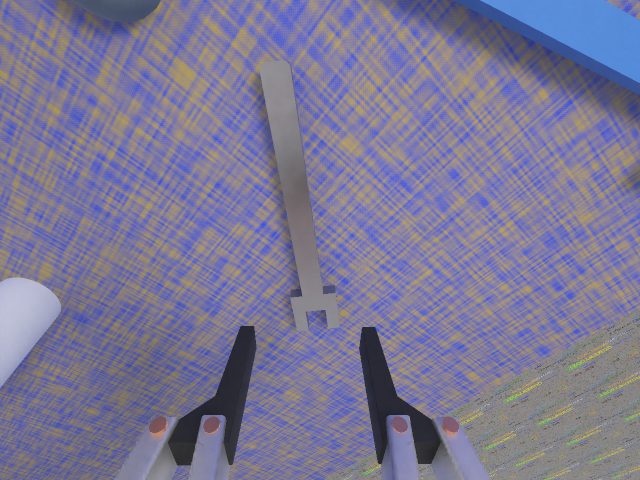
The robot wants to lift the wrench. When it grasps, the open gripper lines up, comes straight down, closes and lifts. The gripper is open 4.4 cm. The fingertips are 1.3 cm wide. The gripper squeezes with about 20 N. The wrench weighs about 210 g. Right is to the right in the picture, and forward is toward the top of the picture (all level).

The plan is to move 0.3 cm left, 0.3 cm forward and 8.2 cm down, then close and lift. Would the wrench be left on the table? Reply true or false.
false
